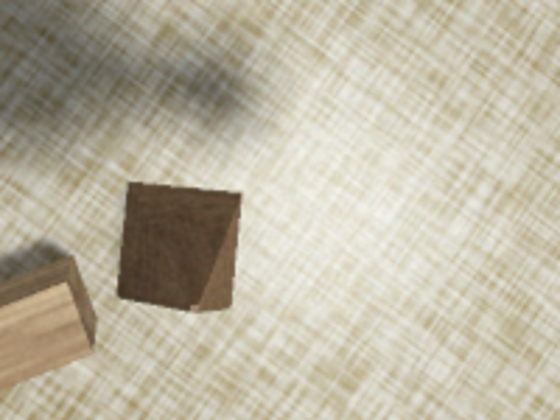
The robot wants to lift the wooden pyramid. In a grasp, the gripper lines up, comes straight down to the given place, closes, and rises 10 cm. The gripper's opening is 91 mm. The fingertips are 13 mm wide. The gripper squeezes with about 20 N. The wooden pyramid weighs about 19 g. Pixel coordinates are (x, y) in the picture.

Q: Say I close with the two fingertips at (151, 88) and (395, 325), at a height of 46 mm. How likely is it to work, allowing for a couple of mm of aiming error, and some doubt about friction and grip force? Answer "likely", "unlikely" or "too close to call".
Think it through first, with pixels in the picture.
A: Way in: clear.
Between the pads: nothing. They close 15 mm to the side of it.
Answer: unlikely
